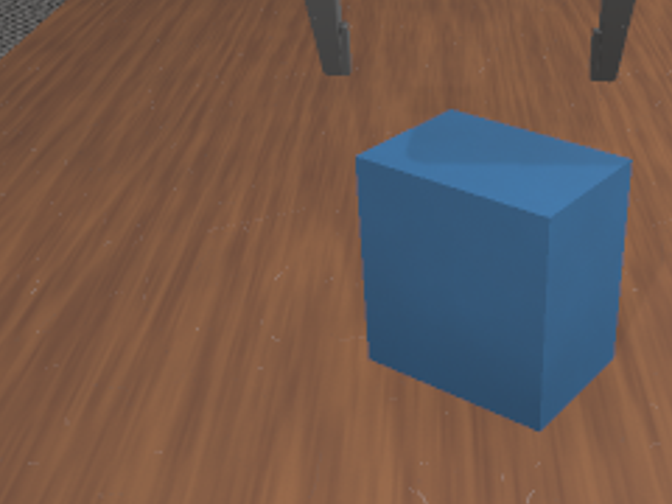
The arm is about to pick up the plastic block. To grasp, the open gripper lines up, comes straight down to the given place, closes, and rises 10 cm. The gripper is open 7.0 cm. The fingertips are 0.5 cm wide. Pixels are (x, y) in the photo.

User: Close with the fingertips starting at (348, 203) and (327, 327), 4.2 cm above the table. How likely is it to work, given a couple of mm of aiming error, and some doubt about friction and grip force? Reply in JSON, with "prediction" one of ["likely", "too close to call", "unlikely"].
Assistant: {"prediction": "unlikely"}
